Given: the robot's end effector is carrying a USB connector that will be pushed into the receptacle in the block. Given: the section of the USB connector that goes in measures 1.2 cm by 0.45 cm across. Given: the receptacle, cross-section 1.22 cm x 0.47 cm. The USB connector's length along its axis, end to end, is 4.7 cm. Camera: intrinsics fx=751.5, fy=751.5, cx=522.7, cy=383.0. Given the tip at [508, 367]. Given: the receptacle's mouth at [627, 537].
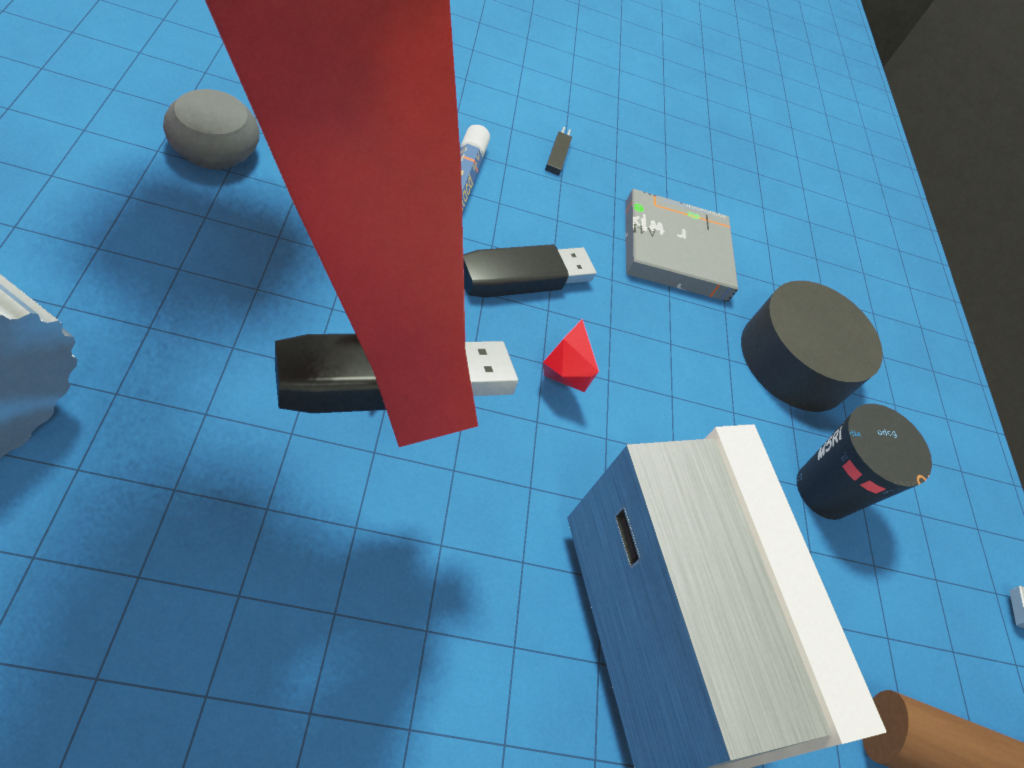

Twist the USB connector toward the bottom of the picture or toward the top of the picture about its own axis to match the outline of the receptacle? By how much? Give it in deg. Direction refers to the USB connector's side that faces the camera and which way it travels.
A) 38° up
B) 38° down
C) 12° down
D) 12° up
C

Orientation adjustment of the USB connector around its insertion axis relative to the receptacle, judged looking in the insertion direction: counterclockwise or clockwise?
clockwise

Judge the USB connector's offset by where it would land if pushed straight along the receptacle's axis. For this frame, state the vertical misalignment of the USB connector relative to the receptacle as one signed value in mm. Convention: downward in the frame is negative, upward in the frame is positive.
+39.0 mm

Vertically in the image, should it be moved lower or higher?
Lower

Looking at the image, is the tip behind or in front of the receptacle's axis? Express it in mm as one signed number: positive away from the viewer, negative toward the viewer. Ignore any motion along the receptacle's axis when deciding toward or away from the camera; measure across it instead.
-7.7

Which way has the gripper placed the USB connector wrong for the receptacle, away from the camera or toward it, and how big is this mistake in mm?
Toward the camera, 7.7 mm.
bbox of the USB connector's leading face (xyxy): [499, 340, 519, 395]
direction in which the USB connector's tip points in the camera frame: [0.93, -0.03, 0.36]
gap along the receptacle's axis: 28.6 mm
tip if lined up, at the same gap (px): [510, 551]
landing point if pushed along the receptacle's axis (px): [628, 364]
